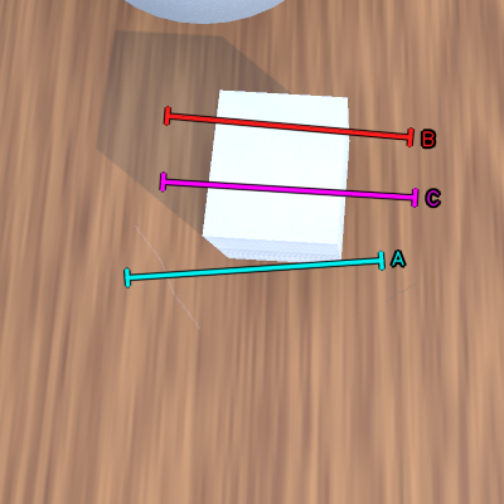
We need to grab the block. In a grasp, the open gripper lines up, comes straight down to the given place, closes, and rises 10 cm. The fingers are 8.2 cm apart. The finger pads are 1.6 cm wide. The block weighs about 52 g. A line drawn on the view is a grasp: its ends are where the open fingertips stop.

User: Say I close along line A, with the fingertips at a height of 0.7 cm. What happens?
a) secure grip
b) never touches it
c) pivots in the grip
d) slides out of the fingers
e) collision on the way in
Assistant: d
